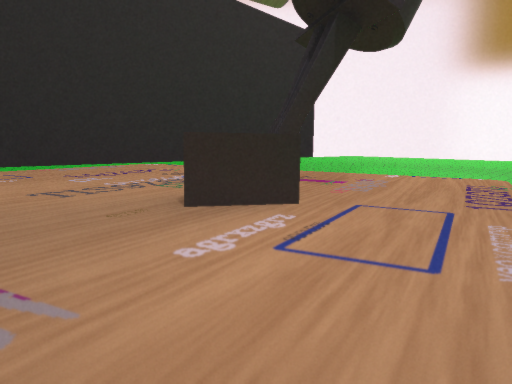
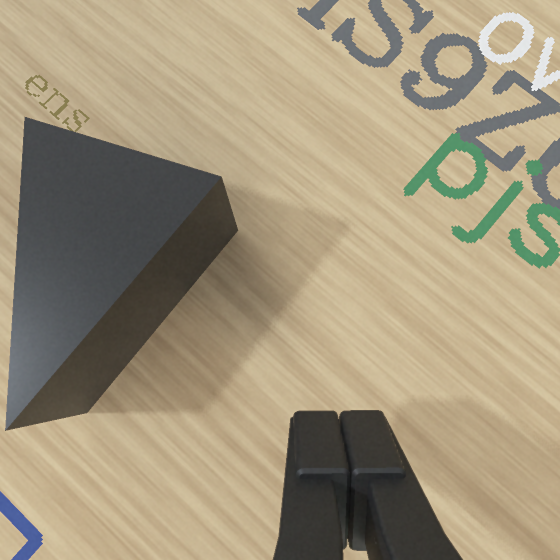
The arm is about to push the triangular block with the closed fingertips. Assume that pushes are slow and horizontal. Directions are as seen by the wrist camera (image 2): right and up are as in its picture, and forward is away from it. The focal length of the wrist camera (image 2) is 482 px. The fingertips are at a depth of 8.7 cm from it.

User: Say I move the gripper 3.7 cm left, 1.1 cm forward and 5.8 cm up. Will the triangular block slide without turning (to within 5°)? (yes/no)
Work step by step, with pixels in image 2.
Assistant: The push goes from [337, 445] to [147, 144].
In image 2, it goes mostly up.
The center of mass is at [117, 256]. Projected to the push's height, it's at [99, 243].
The push's line passes right of the center of mass.
Pushing up, right of the center of mass, turns it counterclockwise.
Answer: no

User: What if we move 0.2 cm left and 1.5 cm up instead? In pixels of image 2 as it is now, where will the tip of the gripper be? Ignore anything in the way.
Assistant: [323, 362]

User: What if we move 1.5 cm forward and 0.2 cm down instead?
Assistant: [329, 430]
